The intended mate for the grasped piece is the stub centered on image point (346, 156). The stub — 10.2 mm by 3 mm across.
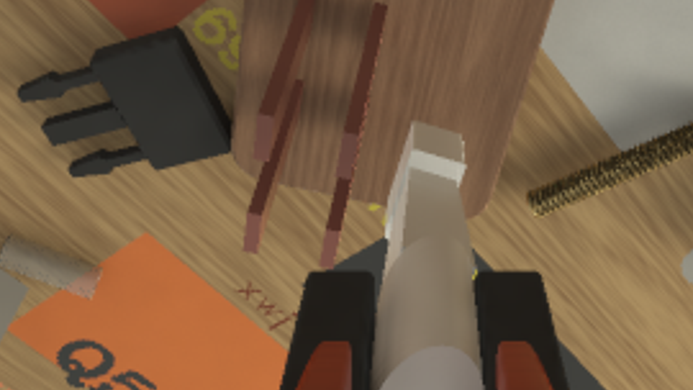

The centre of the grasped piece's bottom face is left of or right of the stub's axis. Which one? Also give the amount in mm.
14 mm right

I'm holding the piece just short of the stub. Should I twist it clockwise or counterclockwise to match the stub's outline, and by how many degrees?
Counterclockwise, 5 degrees.

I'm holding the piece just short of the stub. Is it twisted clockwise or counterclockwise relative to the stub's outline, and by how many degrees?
Clockwise, 5 degrees.

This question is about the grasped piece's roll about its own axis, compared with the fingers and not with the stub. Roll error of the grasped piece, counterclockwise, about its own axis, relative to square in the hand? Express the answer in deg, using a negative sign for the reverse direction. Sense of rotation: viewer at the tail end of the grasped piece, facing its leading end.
-17

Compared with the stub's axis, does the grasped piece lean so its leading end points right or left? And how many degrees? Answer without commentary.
1 degree left

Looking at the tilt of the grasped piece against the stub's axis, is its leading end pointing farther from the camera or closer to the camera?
farther

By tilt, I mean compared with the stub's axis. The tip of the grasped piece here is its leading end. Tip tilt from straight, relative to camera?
17° away from the camera.

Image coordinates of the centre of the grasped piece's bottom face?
(424, 169)

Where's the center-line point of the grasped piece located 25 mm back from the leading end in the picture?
(424, 221)

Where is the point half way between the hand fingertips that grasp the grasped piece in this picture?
(424, 302)

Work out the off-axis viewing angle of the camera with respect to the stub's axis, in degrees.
36

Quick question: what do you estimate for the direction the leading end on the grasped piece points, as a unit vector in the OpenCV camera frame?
[0.00, -0.45, 0.89]

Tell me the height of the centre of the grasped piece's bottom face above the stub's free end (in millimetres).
3

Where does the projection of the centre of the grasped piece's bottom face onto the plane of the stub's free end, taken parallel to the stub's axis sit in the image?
(425, 161)
